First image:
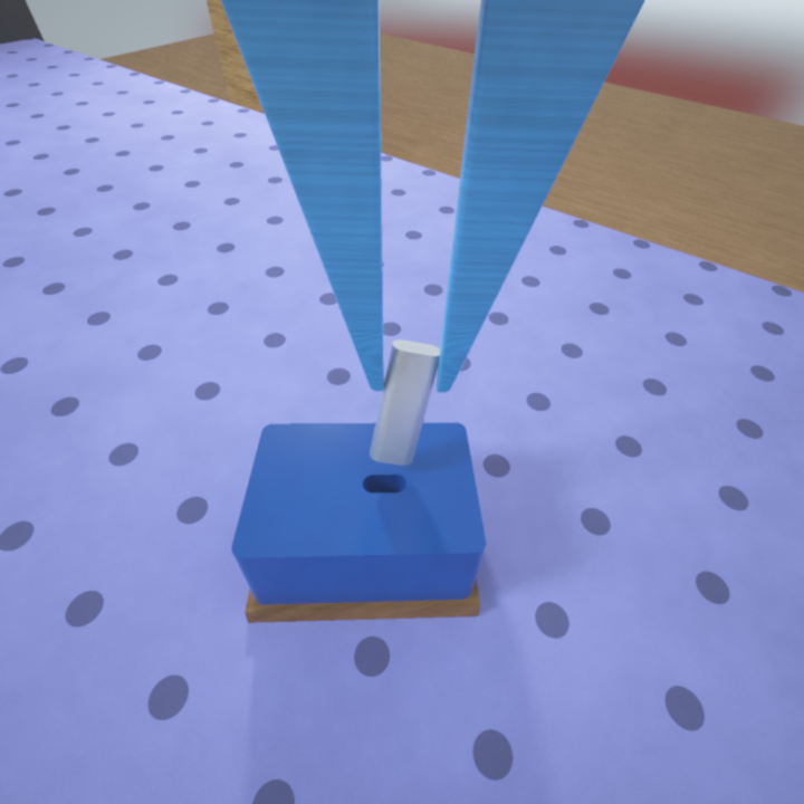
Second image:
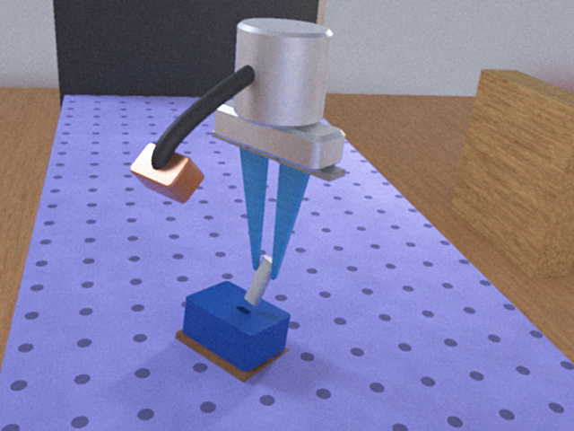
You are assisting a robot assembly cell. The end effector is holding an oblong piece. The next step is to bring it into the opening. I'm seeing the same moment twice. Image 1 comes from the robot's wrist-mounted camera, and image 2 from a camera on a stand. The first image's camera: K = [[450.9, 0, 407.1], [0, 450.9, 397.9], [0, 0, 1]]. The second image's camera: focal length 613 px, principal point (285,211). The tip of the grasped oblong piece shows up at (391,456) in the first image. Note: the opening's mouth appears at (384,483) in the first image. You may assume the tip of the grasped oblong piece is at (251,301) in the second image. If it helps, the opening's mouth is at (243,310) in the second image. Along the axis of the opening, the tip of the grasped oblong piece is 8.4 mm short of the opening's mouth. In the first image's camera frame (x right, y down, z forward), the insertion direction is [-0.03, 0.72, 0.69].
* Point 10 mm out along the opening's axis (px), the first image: (384,467)
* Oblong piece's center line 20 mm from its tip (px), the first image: (401,413)
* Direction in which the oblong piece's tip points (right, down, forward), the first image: [-0.20, 0.83, 0.51]
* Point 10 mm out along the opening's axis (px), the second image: (244,300)
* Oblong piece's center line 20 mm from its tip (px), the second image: (259,283)
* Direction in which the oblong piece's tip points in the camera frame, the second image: [-0.41, 0.87, 0.27]
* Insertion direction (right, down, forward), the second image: [-0.15, 0.93, 0.34]
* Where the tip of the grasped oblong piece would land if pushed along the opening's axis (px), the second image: (250,309)
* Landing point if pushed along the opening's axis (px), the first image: (391,470)
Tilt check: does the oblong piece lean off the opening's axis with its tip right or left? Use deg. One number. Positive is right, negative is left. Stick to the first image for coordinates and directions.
-10.3
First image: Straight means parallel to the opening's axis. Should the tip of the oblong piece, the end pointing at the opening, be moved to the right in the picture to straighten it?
Yes
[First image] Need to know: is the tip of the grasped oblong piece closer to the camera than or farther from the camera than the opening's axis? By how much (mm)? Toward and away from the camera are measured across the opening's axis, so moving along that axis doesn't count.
6 mm farther
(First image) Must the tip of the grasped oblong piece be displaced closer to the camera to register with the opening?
Yes
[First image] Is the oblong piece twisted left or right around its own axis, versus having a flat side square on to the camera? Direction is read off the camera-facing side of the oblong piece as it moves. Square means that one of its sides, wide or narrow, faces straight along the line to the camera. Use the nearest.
Right
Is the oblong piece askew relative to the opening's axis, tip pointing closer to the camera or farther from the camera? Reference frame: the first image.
Closer
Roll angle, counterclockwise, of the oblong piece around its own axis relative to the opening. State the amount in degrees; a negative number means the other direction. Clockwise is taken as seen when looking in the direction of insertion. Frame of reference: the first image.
-1.8
